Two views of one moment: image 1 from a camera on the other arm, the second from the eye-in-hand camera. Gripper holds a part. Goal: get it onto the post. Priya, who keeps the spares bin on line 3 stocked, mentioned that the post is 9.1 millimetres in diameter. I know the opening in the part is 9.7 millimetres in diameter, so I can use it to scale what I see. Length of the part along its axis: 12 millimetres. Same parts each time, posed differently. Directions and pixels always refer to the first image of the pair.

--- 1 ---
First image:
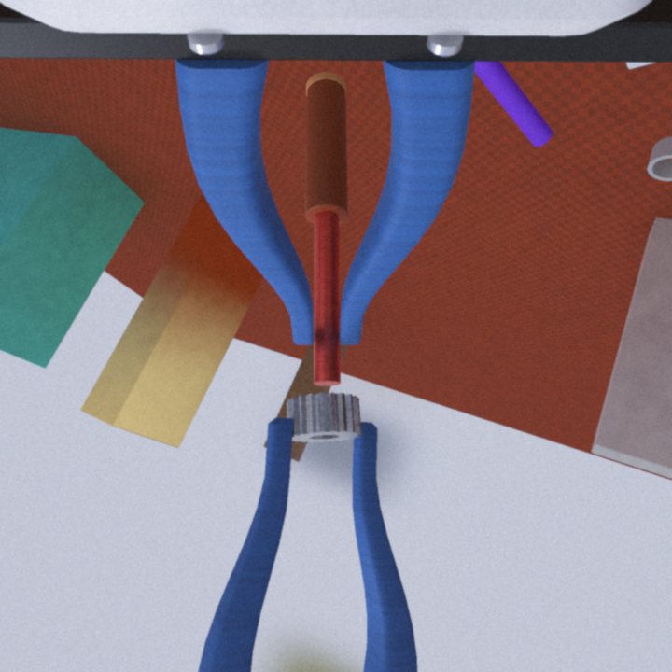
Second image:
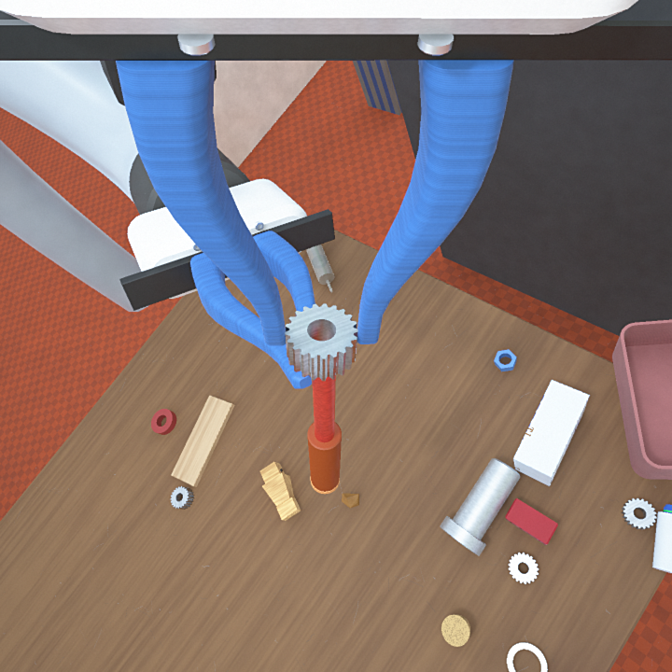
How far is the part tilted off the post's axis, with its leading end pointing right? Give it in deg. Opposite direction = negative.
-3
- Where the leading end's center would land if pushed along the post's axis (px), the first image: (322, 384)
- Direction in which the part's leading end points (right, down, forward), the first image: [-0.06, -0.94, 0.33]

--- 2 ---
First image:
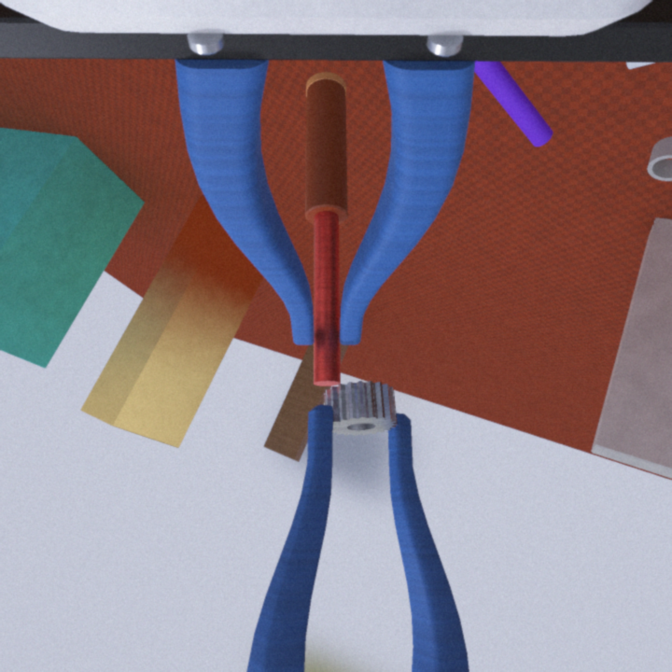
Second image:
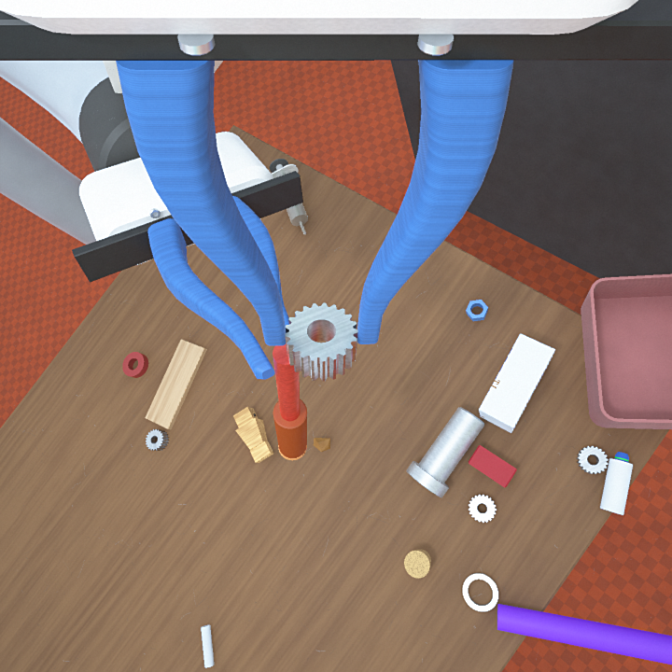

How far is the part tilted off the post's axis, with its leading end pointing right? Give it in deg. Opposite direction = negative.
-2
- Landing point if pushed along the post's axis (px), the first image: (358, 386)
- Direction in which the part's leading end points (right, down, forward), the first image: [-0.05, -0.91, 0.42]

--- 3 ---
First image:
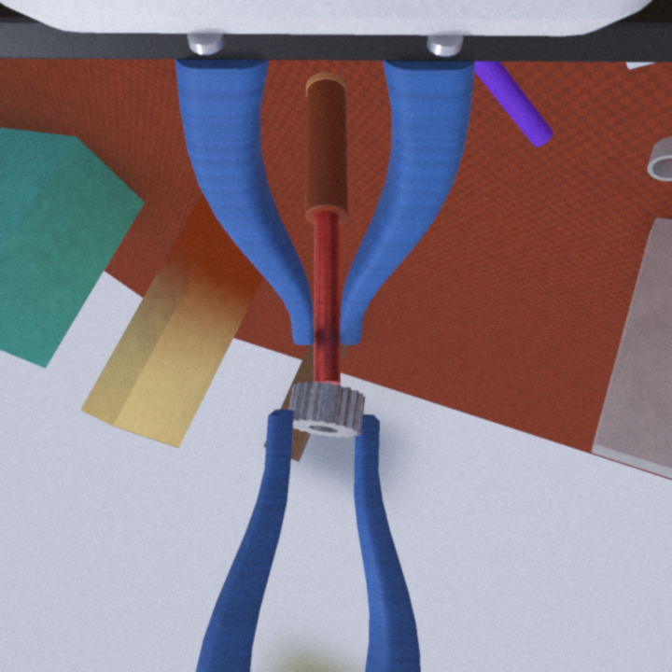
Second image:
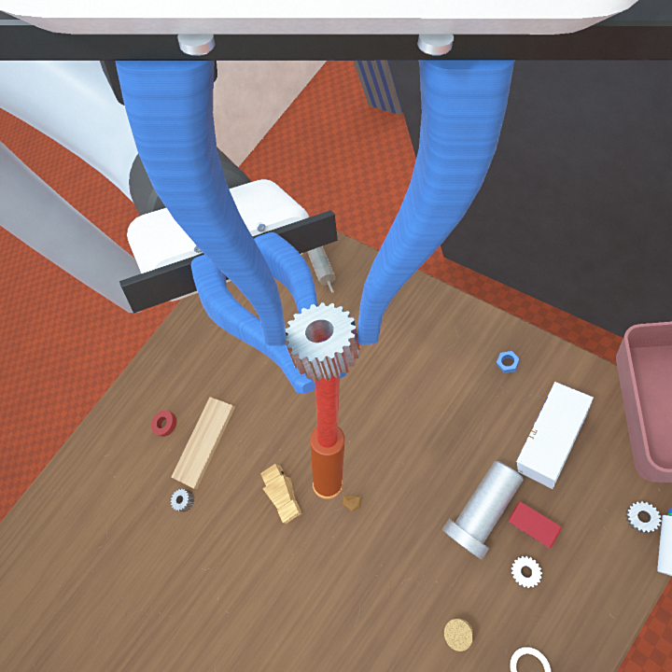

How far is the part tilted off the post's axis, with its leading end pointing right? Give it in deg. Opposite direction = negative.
+9
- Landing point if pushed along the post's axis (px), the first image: (328, 382)
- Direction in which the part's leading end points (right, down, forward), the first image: [0.14, -0.92, 0.36]

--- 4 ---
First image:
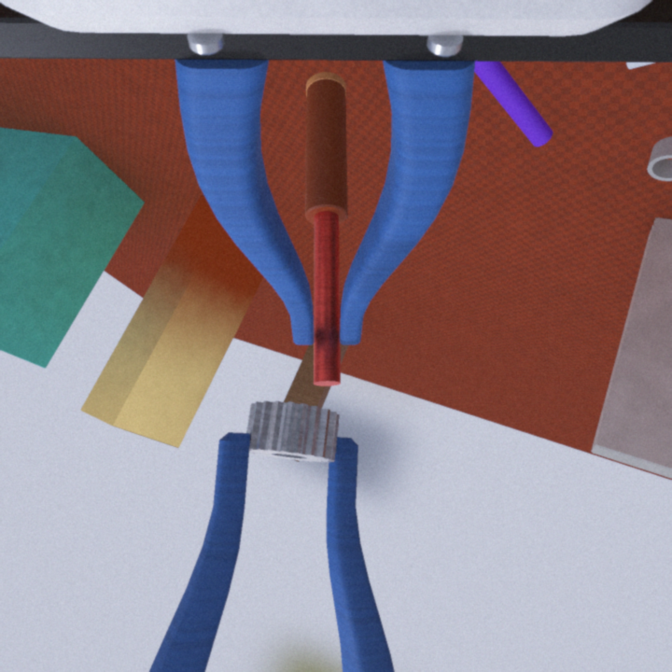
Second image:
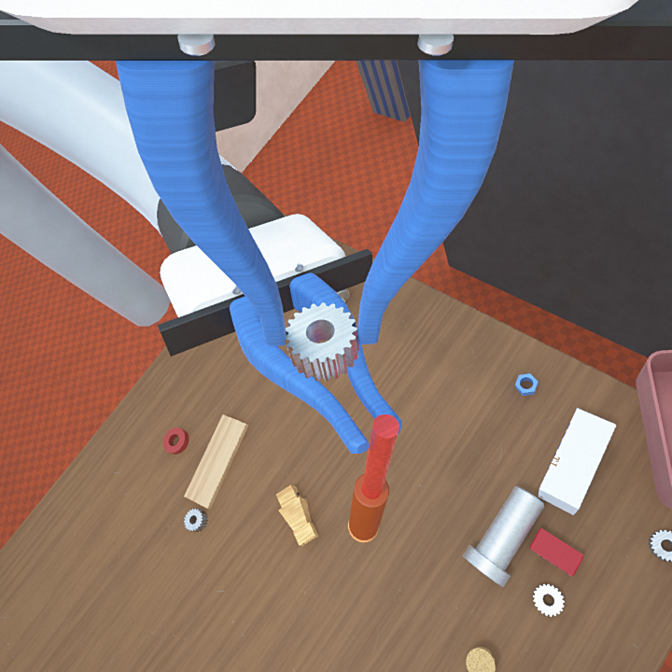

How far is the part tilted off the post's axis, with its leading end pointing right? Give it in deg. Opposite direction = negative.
+7
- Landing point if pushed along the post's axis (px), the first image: (296, 364)
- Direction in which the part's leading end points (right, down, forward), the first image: [0.11, -0.94, 0.32]

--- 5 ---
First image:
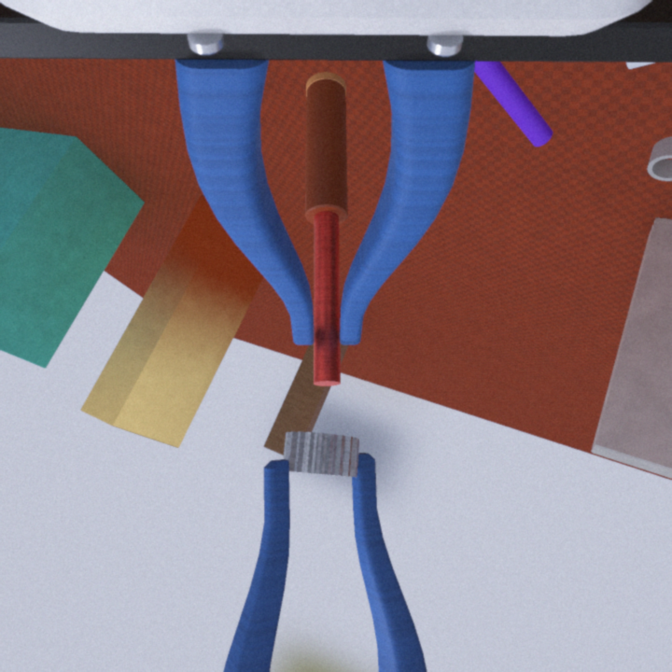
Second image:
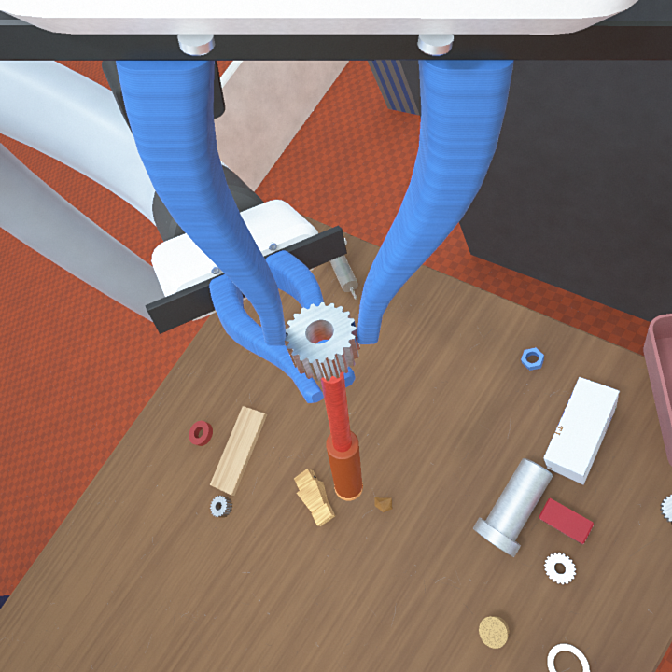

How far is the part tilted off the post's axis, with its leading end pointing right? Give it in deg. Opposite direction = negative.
+5
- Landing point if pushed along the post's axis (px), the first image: (322, 384)
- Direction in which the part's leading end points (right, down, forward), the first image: [0.08, -0.96, 0.27]

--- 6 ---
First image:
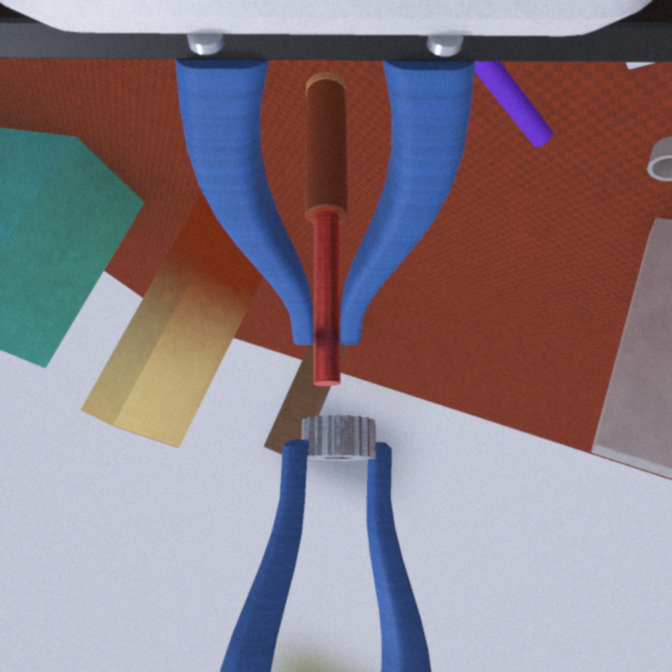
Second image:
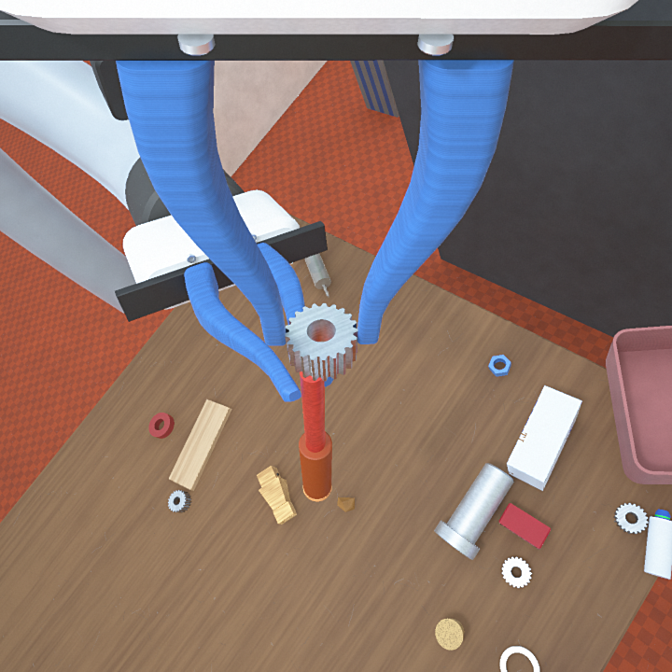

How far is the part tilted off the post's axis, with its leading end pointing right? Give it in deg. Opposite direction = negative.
+1
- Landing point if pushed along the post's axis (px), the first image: (338, 384)
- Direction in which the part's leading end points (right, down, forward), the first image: [0.00, -0.95, 0.31]
